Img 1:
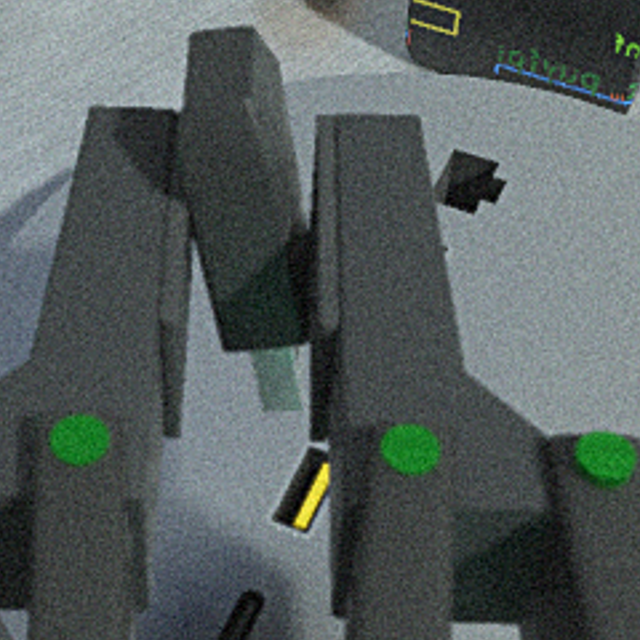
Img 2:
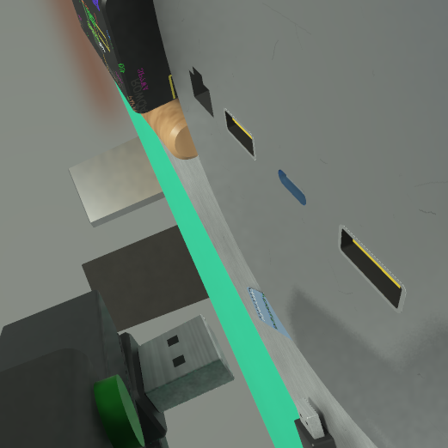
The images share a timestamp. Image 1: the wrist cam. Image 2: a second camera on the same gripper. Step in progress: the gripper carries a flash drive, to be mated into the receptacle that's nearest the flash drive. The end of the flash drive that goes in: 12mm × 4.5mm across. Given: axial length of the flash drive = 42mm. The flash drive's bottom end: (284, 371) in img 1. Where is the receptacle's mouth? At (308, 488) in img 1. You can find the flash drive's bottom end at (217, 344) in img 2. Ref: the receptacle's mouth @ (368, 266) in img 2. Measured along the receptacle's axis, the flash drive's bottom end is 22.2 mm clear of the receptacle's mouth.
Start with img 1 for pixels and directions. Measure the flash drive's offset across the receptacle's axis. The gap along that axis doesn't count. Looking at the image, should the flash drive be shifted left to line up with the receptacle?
No
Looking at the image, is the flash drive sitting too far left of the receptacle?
Yes
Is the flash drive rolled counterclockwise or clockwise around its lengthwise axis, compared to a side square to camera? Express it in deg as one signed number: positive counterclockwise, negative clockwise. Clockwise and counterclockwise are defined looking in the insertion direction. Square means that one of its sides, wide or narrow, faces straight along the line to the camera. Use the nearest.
-9.2
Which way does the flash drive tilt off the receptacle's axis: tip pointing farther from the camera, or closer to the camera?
Closer
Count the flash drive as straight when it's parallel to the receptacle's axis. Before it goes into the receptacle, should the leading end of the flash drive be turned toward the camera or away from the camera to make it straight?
away
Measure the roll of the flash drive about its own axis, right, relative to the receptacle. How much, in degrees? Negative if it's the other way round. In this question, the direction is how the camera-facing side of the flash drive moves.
22.8
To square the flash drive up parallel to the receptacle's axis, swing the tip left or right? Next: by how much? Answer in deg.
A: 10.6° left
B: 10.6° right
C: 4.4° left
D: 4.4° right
A
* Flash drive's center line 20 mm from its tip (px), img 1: (256, 238)
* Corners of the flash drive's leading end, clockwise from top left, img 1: (265, 335), (304, 331), (304, 411), (263, 414)
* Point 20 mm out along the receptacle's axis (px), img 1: (317, 386)
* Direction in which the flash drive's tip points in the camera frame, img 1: [0.16, 0.72, 0.68]
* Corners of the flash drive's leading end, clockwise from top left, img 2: (201, 313), (214, 333), (236, 380), (221, 357)
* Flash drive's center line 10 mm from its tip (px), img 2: (158, 372)
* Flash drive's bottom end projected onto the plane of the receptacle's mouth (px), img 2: (372, 289)
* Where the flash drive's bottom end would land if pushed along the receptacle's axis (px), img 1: (277, 487)
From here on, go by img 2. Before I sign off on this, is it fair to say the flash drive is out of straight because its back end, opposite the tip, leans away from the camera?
Yes
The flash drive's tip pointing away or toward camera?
toward
